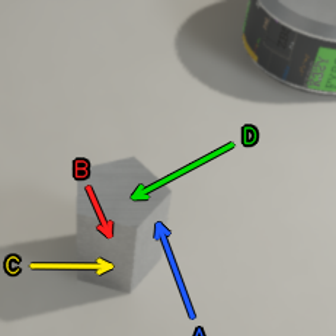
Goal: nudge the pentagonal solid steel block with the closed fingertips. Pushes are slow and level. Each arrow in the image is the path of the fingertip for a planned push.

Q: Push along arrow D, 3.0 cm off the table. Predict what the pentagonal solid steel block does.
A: It slides along with almost no turn.
